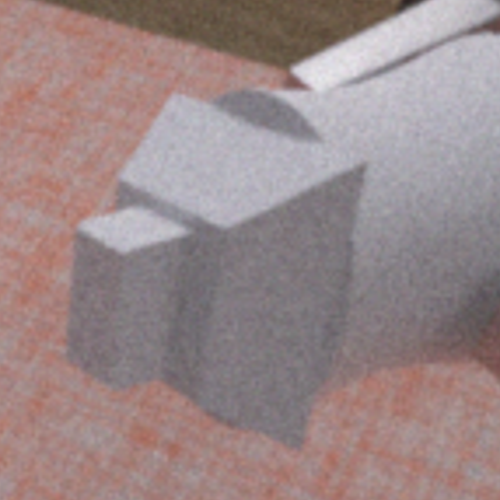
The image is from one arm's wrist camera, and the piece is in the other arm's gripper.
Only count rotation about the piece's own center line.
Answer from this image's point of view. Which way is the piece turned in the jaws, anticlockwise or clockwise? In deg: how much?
anticlockwise, 18°
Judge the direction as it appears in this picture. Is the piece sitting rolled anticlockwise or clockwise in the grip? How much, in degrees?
anticlockwise, 18°
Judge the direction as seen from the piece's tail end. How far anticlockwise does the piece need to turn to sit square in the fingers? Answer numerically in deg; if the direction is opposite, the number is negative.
18
